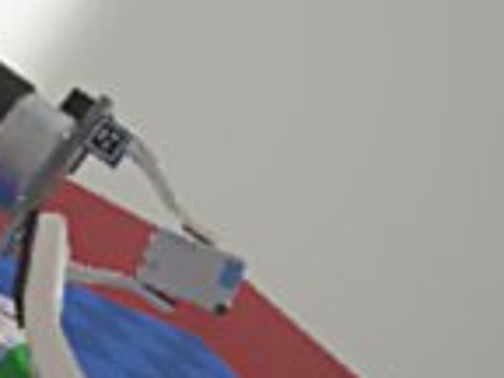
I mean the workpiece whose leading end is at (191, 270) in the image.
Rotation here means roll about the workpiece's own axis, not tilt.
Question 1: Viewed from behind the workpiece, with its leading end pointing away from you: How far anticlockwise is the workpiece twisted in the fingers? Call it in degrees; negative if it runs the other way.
-13

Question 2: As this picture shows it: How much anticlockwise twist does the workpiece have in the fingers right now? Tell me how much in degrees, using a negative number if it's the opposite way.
13

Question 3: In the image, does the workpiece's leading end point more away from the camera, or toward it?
Toward
